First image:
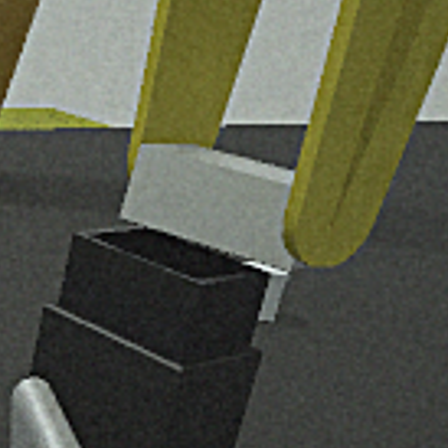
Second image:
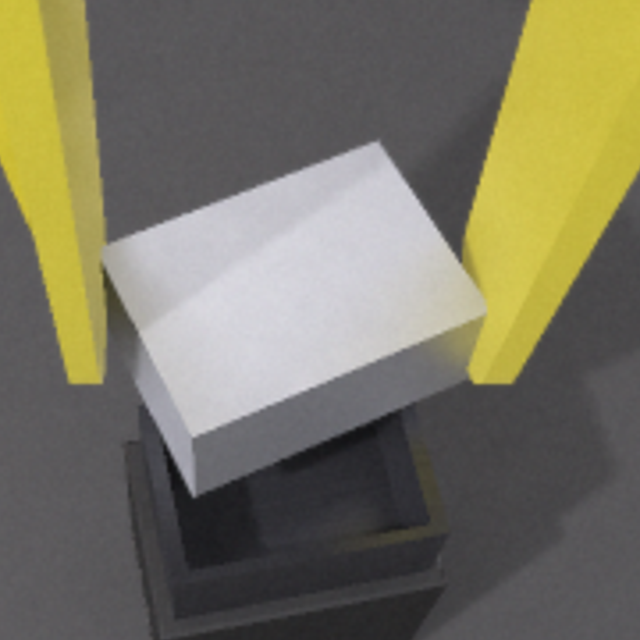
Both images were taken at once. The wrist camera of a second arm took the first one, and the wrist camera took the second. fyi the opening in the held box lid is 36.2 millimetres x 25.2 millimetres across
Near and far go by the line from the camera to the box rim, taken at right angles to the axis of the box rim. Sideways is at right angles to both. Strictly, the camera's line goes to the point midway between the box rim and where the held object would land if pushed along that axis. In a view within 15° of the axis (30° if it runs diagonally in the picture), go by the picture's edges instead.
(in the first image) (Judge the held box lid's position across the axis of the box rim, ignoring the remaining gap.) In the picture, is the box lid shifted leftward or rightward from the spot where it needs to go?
It's shifted rightward.
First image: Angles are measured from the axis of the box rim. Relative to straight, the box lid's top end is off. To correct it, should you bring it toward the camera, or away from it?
toward
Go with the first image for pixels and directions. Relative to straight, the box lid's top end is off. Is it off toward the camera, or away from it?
away
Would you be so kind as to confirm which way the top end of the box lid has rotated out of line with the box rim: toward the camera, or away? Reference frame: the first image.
Away
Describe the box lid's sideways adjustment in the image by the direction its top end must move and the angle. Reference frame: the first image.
Left, 3°
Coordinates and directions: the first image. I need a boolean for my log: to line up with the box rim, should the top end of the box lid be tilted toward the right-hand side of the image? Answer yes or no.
no
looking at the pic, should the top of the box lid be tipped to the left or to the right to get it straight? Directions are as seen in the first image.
left
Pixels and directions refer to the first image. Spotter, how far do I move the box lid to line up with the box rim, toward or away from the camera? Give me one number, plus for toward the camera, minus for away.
+11.3 mm
